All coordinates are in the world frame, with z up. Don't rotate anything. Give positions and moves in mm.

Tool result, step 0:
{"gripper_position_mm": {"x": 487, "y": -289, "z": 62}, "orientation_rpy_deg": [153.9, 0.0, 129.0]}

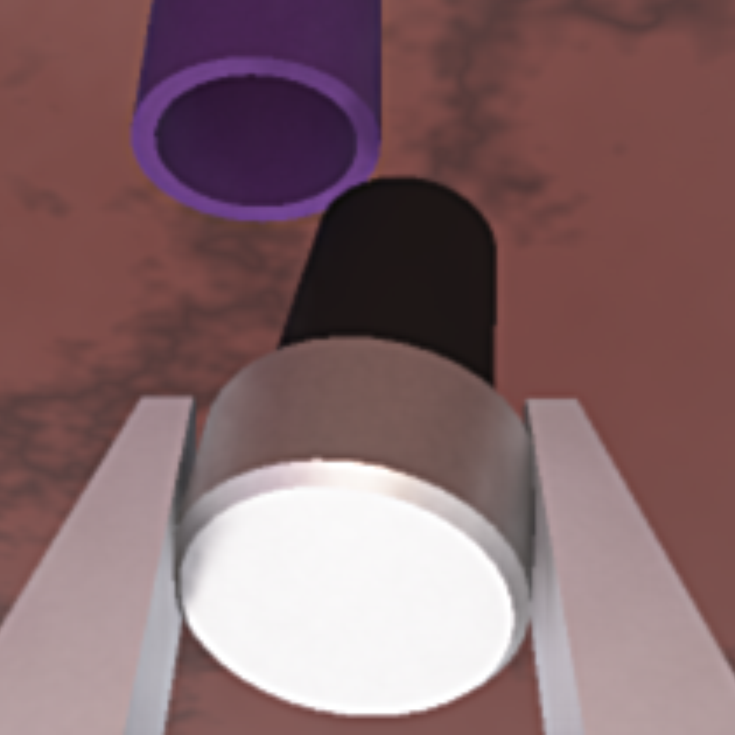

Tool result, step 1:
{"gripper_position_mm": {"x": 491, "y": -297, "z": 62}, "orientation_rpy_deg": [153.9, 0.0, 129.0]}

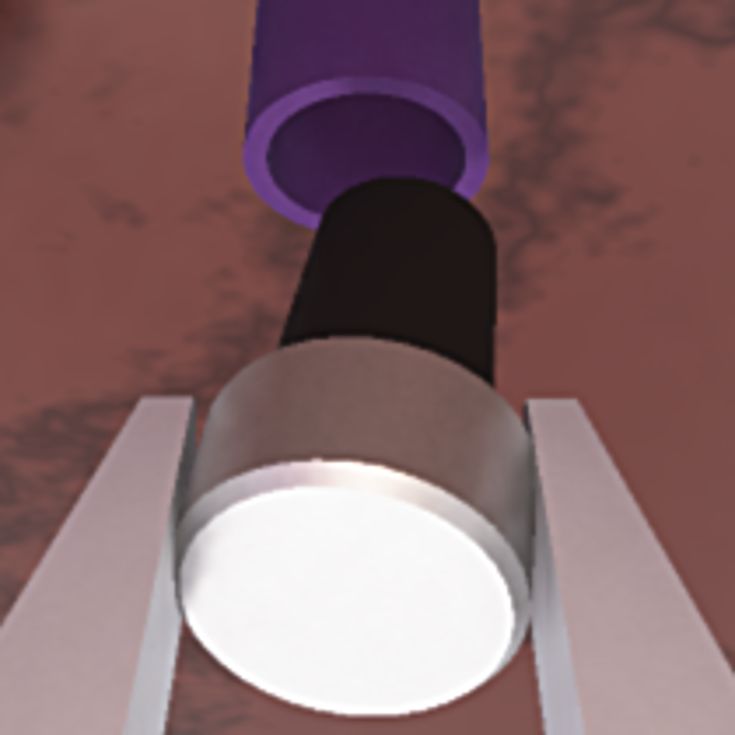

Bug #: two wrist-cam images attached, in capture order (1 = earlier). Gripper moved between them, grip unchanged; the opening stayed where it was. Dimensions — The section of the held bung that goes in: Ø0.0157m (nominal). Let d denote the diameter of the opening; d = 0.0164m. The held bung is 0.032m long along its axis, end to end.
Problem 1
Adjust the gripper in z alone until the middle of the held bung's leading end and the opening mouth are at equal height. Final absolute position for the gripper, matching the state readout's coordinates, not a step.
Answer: {"x": 491, "y": -297, "z": 52}
